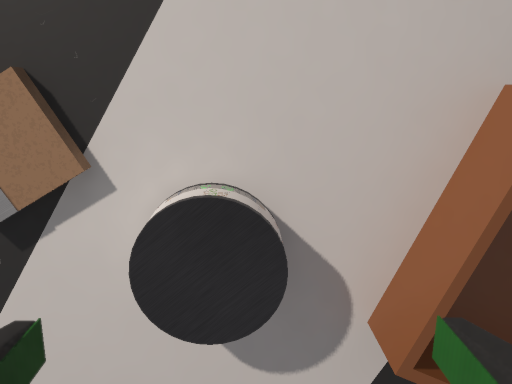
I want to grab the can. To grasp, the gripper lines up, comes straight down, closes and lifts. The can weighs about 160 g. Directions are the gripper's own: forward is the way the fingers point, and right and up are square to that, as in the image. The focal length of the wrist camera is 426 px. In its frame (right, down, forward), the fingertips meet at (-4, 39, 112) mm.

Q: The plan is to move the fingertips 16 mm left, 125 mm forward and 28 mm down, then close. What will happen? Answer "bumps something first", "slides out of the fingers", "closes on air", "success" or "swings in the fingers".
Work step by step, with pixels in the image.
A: Open fingertips: (122, 257) and (305, 256)
Their height above the table: 22 mm
Way in: clear.
The fingers overlap it by 13 mm from their tips.
Width at the pads: 84 mm
Once gripped, the pads press on it head-on.
Weight: about 160 g
Center of mass: (211, 261), 5 mm horizontally from the middle of where it's gripped
The pads can hold that.
Answer: success
